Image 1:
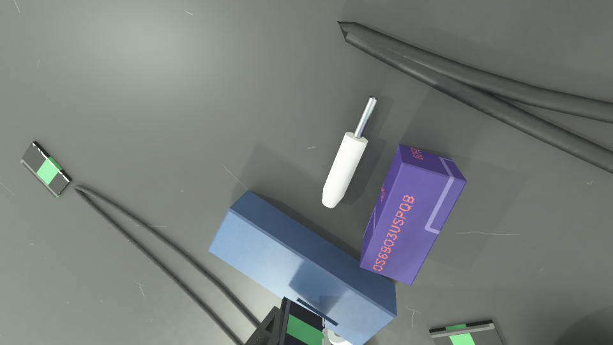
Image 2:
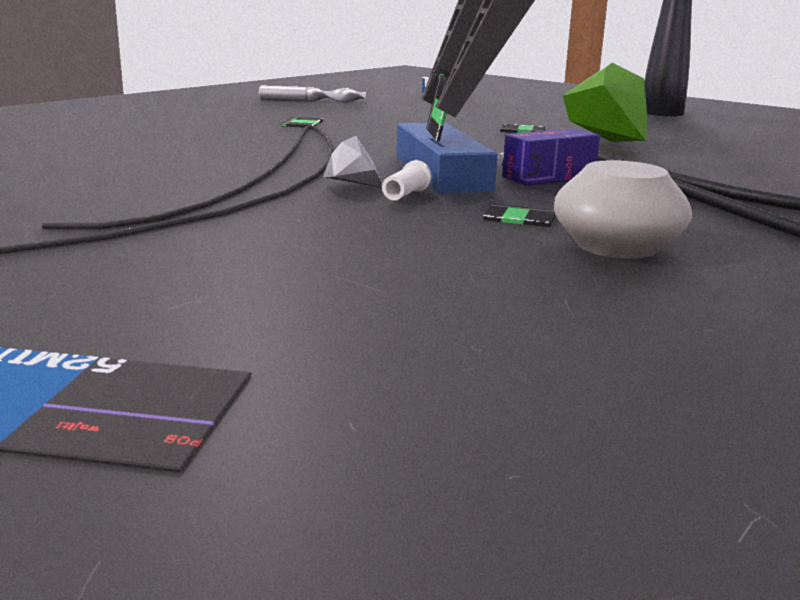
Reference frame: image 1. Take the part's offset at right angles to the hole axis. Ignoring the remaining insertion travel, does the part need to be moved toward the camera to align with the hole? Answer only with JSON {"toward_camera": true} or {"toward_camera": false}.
{"toward_camera": false}
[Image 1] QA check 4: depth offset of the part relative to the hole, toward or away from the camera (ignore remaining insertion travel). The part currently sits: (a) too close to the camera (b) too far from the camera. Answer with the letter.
a
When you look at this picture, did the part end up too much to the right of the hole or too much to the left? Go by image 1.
left
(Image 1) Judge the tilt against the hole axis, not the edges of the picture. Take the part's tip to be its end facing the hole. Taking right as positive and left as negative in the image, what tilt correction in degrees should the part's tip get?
9°
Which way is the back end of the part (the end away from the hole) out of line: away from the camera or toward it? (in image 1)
Toward it
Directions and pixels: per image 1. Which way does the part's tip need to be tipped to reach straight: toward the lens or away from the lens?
Toward the lens, by 8°.
